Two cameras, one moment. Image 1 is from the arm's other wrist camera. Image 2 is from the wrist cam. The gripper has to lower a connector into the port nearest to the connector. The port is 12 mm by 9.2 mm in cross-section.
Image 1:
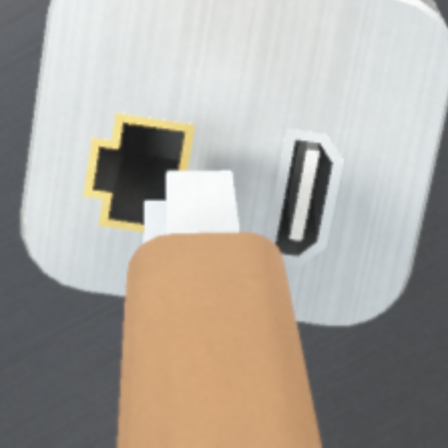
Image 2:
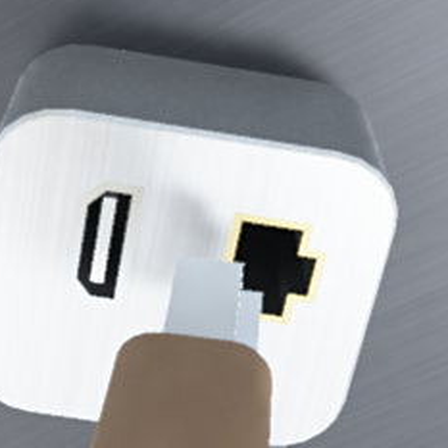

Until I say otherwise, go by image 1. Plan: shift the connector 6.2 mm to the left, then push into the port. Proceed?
Not yet. Tilt the connector's rear end 6 degrees to the left, pivoting on its tip. Turn it 7 degrees clockwise, as seen from its rear end. Then make that move, and guide it straight in.
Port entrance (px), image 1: [146, 175]
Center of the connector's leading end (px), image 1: [197, 220]
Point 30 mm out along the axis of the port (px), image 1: [104, 371]
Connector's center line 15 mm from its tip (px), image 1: [203, 319]
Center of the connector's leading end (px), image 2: [207, 305]
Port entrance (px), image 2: [262, 269]
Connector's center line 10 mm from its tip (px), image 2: [197, 374]
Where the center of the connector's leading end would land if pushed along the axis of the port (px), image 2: [207, 261]
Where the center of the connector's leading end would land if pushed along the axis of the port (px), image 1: [201, 183]
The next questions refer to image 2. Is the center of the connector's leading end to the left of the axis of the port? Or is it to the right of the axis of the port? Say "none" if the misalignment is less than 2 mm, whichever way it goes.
Left
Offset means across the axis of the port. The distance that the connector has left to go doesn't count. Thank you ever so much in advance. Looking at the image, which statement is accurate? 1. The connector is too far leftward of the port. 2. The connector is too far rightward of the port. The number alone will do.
1
